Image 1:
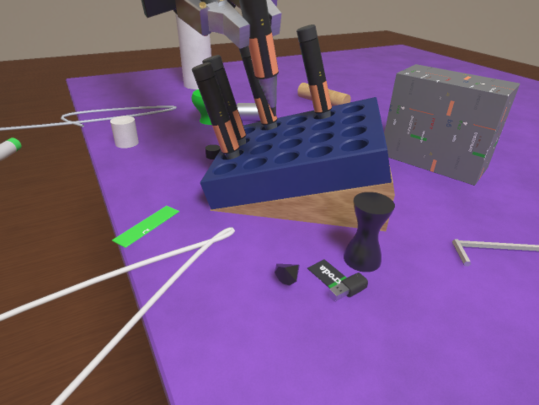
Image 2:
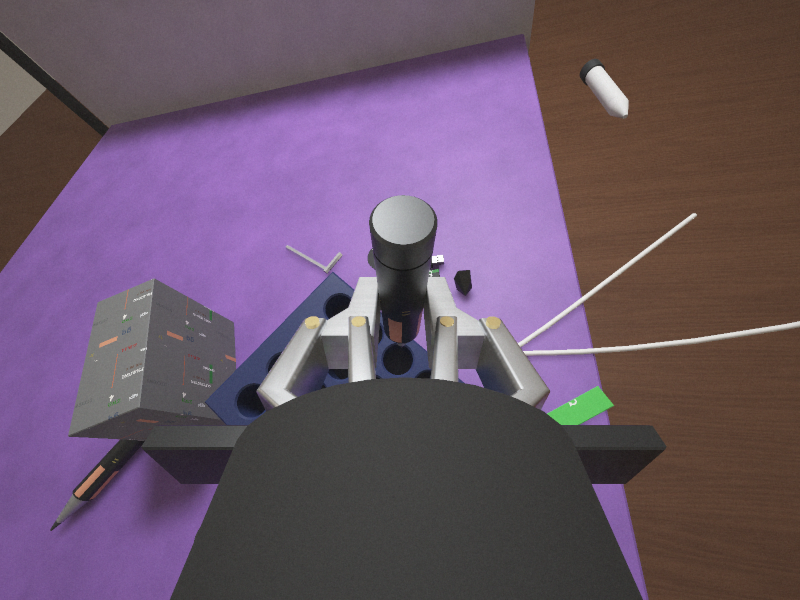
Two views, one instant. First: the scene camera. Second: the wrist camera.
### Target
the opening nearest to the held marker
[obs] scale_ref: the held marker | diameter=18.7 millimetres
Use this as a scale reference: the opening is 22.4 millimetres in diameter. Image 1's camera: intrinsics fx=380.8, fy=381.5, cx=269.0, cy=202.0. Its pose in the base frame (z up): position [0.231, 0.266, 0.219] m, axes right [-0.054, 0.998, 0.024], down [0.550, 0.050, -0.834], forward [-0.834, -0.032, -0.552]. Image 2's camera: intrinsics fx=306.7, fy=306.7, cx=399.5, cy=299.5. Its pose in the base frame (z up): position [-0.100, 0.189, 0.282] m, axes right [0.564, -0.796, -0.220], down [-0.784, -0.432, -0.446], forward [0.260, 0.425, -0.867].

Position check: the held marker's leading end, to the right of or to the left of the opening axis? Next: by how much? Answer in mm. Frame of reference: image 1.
0 mm
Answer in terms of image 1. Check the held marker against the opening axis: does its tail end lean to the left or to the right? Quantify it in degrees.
Right, 4°
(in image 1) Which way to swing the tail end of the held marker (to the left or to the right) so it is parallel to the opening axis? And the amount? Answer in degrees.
Left, 4°
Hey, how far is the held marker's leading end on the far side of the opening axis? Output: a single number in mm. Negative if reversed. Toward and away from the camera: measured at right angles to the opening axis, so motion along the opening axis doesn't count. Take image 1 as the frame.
-5
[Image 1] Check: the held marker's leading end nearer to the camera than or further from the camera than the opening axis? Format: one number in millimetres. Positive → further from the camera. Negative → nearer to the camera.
-5
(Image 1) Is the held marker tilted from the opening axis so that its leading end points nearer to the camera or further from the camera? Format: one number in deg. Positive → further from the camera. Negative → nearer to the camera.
8
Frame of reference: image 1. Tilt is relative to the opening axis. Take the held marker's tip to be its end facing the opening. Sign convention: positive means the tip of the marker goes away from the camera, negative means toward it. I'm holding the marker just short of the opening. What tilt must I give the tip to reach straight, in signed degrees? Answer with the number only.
-8
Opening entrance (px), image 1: (286, 156)
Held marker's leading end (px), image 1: (274, 115)
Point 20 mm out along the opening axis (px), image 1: (280, 136)
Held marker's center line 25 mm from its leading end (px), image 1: (269, 87)
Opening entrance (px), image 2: (397, 359)
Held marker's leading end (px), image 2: (401, 345)
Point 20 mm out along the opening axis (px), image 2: (397, 357)
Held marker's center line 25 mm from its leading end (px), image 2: (401, 332)
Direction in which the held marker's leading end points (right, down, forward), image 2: [0.00, 0.42, 0.91]
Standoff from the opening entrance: 40 mm
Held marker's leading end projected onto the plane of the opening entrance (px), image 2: (400, 352)
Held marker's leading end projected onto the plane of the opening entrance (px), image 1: (286, 159)
